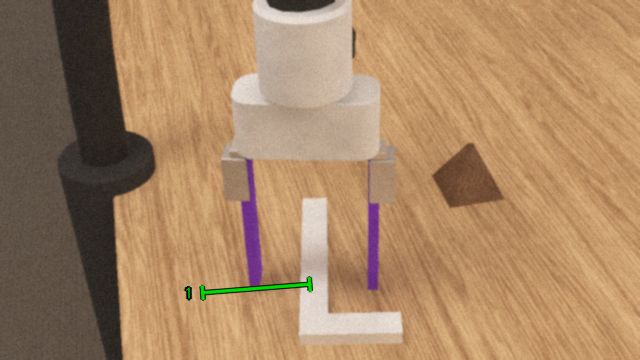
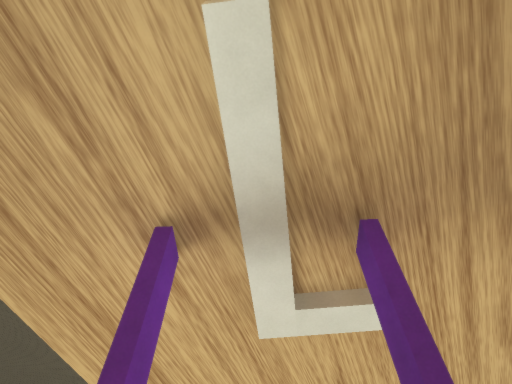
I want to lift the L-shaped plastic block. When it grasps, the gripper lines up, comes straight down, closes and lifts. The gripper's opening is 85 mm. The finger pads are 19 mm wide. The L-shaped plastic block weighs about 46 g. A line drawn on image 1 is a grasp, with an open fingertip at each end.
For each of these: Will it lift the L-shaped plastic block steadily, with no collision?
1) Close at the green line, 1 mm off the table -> No.
